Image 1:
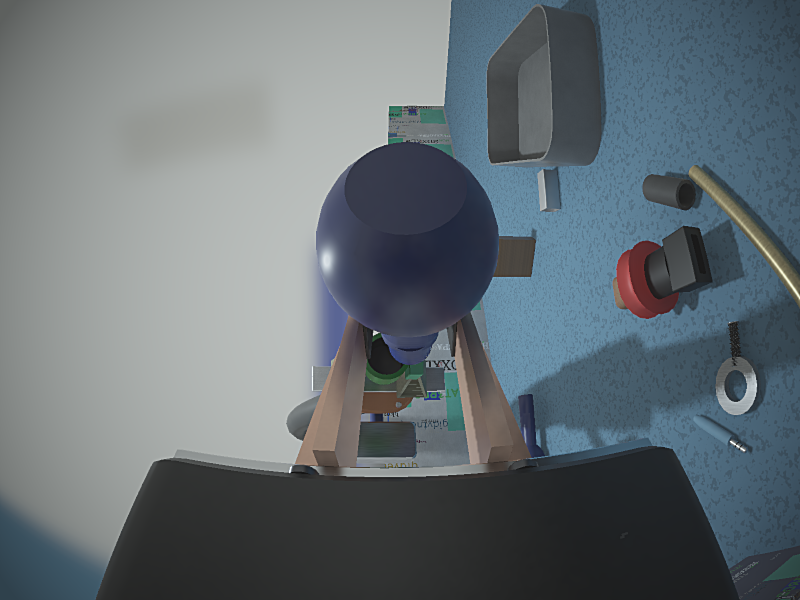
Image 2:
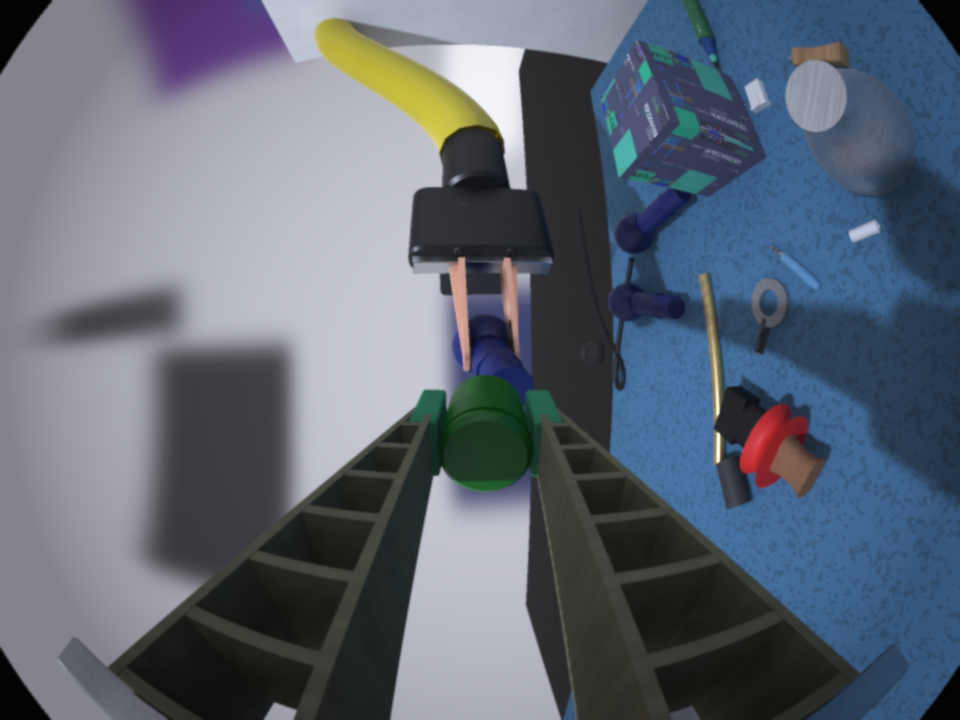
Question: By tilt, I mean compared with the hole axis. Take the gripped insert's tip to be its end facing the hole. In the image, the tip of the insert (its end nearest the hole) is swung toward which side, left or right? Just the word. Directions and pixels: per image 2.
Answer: right

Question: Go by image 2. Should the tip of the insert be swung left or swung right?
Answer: It should be swung left.

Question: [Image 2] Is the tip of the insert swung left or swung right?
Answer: It's swung right.

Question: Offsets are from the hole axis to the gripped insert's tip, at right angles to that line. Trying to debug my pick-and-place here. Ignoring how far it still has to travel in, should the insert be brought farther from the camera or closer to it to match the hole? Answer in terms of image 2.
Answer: Closer

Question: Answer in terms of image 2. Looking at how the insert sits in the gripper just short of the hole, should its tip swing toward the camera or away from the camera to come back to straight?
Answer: Its tip should swing 2° away from the camera.

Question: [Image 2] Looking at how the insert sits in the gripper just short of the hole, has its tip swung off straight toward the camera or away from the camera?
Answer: Its tip has swung 2° toward the camera.

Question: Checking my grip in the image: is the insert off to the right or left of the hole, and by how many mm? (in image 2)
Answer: Right, 10.0 mm
